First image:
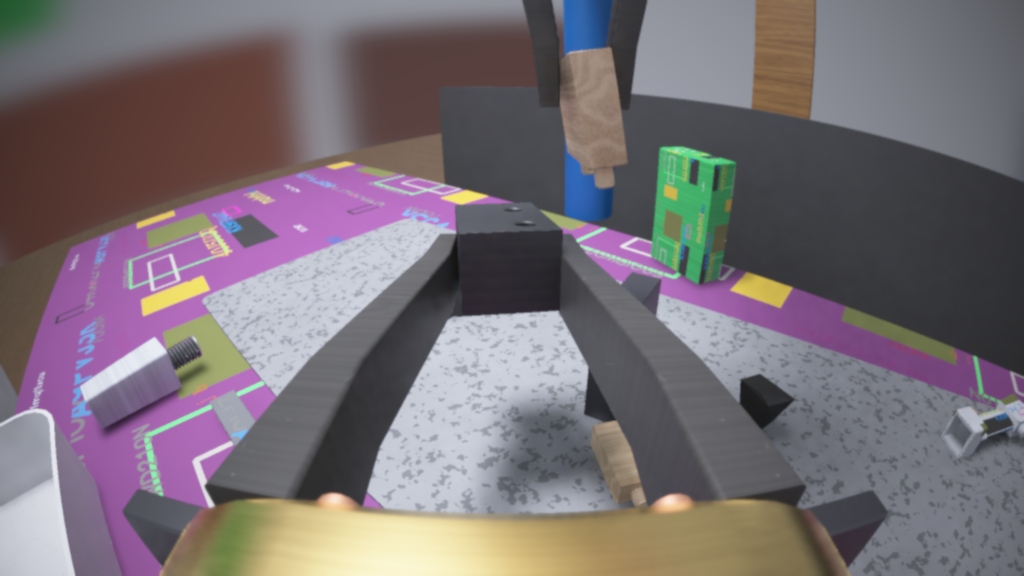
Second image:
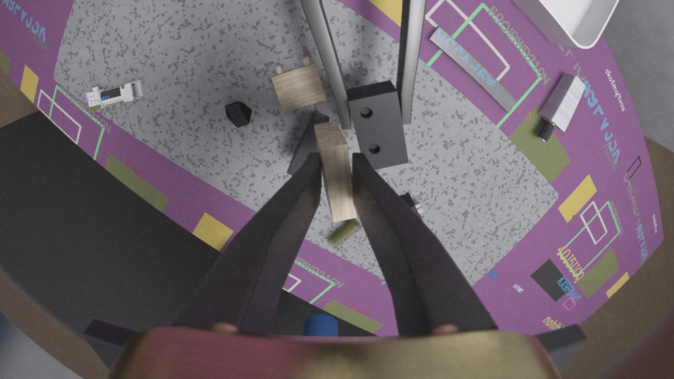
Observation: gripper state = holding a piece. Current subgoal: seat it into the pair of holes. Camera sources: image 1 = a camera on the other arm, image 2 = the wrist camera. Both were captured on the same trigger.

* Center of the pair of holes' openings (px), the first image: (518, 216)
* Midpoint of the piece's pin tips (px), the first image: (597, 179)
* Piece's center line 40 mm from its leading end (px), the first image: (580, 66)
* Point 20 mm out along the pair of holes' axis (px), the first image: (518, 158)
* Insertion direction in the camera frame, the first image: [0.01, 0.95, 0.31]
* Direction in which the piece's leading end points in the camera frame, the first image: [0.18, 0.91, 0.38]
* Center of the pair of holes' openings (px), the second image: (370, 132)
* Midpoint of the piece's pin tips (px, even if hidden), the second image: (328, 151)
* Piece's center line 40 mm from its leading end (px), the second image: (338, 182)
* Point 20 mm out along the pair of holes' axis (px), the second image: (373, 146)
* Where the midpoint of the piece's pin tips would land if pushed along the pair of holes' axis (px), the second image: (328, 142)
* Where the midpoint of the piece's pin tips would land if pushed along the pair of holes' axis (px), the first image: (596, 214)
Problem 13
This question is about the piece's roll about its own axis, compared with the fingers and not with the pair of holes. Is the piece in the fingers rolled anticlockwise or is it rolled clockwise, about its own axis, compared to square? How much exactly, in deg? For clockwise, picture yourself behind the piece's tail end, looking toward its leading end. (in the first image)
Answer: Anticlockwise, 7.7°
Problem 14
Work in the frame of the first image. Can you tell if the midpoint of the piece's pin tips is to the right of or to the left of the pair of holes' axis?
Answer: Right
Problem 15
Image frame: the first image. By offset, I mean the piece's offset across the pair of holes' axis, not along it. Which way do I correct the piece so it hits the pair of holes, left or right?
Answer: left
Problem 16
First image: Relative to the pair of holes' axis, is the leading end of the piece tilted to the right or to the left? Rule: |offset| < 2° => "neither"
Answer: Right
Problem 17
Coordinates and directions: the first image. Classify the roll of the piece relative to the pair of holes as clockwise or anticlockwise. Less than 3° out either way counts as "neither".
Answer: Clockwise
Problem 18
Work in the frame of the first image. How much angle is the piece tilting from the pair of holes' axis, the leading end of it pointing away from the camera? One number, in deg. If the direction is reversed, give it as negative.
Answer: 5.2
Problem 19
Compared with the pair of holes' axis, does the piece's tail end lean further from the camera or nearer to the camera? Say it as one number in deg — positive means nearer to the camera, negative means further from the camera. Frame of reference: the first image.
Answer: 5.2
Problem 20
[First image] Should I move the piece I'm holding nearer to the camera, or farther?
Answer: I should move it nearer.
